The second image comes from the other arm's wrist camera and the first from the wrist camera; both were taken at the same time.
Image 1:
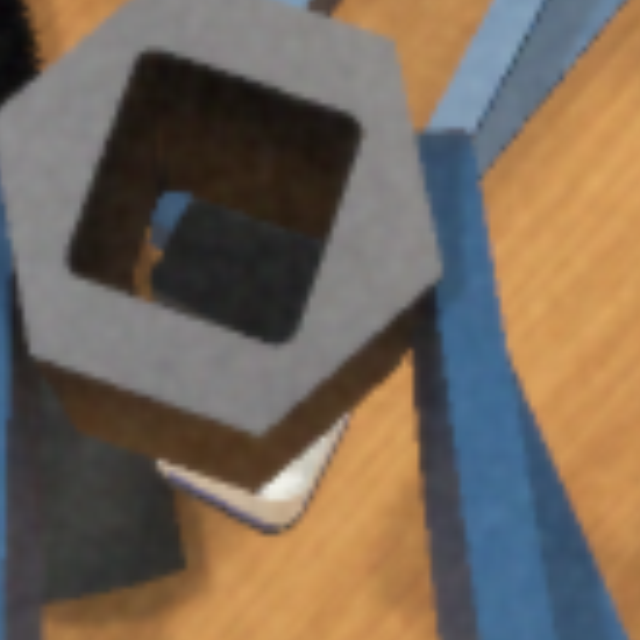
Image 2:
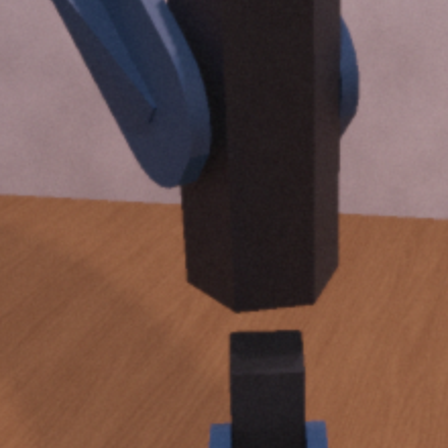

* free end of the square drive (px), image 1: [261, 247]
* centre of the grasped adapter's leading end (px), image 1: [221, 306]
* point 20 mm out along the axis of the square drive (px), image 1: [264, 186]
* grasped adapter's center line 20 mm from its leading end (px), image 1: [218, 256]
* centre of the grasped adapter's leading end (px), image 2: [263, 276]
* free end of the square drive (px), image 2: [266, 351]
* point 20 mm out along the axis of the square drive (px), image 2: [263, 212]
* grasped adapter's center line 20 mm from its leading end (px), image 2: [259, 129]
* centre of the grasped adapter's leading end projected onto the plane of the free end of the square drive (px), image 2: [264, 330]
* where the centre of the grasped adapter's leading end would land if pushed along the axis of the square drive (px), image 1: [222, 327]

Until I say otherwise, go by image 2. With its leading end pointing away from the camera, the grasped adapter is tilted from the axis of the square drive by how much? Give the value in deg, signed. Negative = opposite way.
-1

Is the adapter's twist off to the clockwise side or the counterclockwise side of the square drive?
counterclockwise

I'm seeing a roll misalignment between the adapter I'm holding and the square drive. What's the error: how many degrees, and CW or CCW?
9° CCW

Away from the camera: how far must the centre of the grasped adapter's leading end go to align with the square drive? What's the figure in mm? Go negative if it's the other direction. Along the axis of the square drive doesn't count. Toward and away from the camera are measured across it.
-5

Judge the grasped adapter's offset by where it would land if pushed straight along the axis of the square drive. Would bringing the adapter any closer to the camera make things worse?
No

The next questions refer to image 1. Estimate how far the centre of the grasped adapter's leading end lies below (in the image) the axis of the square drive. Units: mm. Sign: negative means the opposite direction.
+4

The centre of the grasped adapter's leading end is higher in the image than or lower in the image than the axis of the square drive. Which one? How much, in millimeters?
4 mm lower
